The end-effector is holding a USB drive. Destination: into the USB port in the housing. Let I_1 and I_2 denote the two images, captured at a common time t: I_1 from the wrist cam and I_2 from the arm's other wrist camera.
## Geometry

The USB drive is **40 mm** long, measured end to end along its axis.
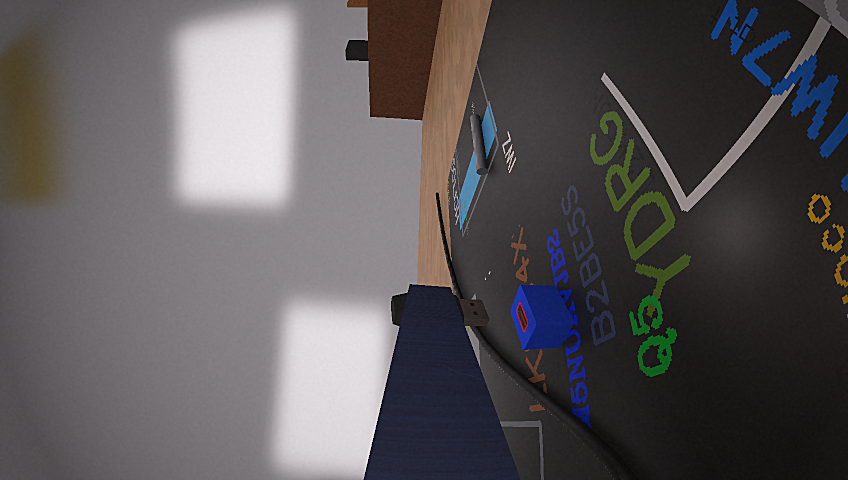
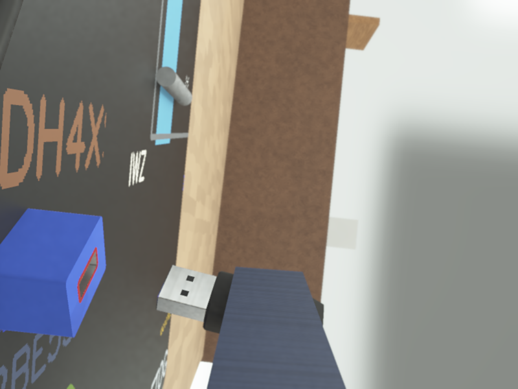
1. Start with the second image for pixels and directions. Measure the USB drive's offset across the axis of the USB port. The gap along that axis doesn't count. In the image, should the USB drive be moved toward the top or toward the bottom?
Top
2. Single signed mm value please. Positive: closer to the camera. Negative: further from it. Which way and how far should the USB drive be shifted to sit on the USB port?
1.9
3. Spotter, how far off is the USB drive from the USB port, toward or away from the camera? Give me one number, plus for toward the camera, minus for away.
-1.9 mm
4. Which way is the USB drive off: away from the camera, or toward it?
away
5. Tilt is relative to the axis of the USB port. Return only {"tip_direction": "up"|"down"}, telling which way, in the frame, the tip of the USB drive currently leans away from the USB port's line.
{"tip_direction": "up"}
